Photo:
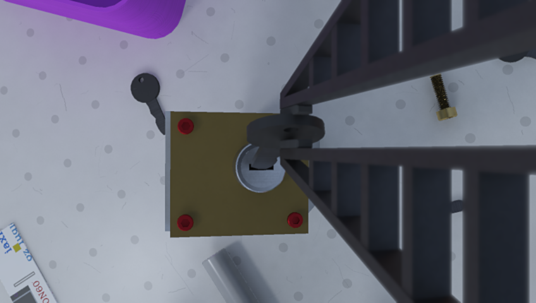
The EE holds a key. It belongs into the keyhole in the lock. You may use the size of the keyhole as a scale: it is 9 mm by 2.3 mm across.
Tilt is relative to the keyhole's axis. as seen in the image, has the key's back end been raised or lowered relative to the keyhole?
it's been raised.
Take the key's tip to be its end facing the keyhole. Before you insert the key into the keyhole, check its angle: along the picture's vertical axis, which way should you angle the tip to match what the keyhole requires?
Up
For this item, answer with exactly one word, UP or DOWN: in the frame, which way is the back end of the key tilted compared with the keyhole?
UP
